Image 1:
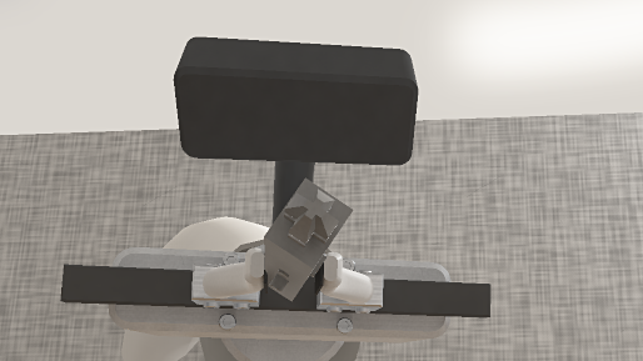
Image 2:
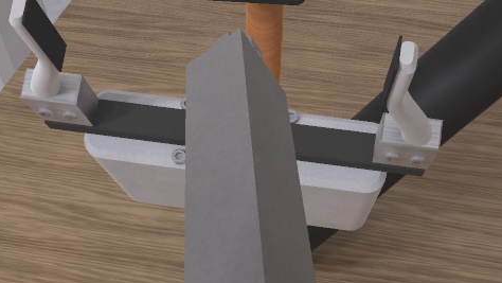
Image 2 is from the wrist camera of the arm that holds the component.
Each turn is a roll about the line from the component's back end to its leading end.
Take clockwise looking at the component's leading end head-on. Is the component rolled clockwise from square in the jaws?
yes
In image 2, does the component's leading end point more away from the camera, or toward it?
away
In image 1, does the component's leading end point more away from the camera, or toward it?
toward
